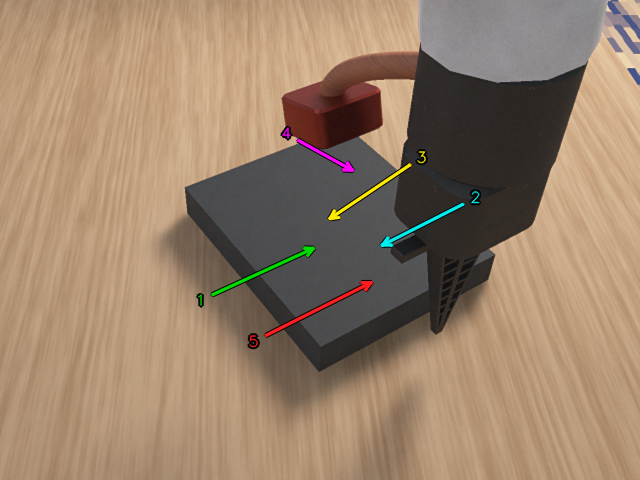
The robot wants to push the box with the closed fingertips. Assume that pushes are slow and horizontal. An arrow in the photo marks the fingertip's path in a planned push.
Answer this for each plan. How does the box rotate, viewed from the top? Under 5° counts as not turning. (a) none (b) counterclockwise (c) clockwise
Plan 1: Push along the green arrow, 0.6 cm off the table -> a
